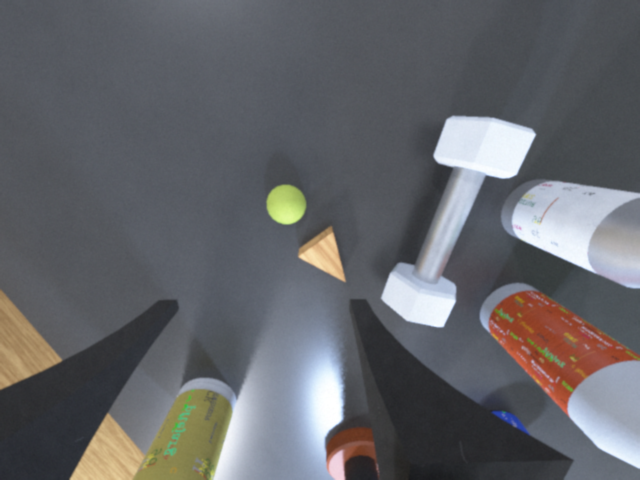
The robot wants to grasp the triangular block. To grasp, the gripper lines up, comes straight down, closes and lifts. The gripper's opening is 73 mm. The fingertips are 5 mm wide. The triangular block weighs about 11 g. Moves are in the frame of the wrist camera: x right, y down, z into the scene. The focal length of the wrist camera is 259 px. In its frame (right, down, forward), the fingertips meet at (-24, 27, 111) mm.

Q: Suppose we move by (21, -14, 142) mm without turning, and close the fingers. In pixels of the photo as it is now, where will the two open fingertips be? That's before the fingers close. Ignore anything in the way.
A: (280, 253) and (354, 253)

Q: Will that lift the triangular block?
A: Yes.
